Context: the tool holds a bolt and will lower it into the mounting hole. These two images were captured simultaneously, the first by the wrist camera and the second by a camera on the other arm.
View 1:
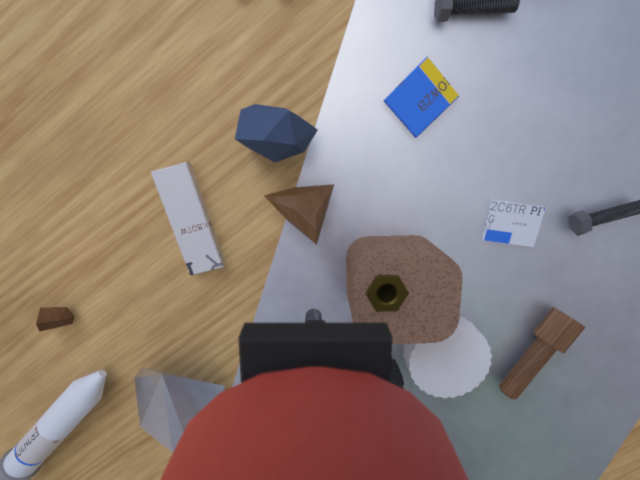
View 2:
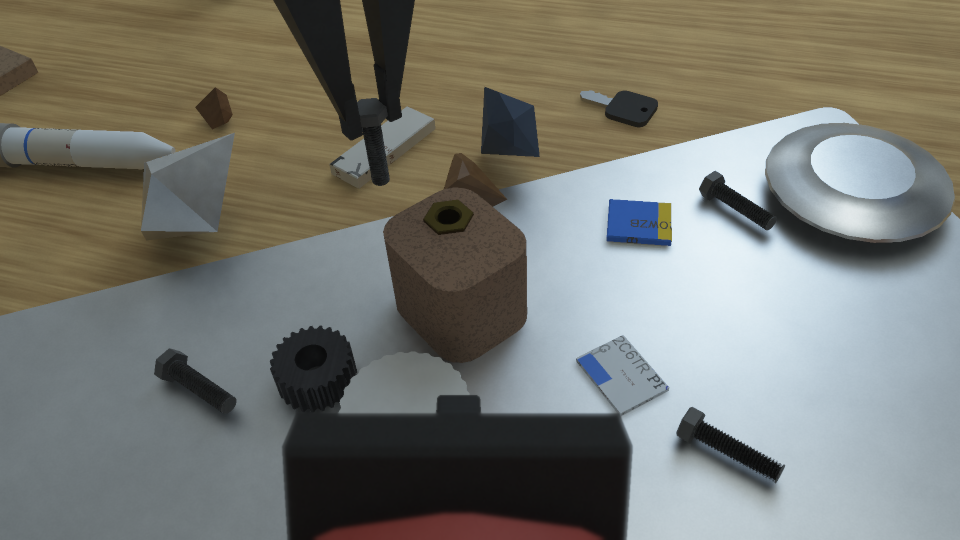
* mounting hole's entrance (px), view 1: [387, 294]
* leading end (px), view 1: [313, 315]
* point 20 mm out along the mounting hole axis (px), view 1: [396, 311]
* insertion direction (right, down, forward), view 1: [-0.02, -0.27, 0.96]
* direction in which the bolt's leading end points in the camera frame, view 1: [-0.02, -0.27, 0.96]
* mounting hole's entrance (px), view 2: [448, 215]
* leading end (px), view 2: [381, 180]
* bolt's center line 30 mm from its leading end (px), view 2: [371, 124]
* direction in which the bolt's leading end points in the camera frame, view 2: [0.05, 0.69, 0.73]
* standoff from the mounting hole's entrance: 1 mm
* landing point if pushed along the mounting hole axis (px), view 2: [381, 182]
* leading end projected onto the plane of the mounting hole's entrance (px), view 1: [313, 314]
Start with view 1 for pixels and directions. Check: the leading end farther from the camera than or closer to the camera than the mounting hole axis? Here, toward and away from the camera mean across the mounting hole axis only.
farther
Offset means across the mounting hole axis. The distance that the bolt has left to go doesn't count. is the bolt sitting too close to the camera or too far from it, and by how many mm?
too far from the camera, 2 mm
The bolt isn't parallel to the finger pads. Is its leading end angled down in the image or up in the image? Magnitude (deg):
Hard to tell from this view: probably between 27.0° up and 11.0° down. A closer look or another angle would help.
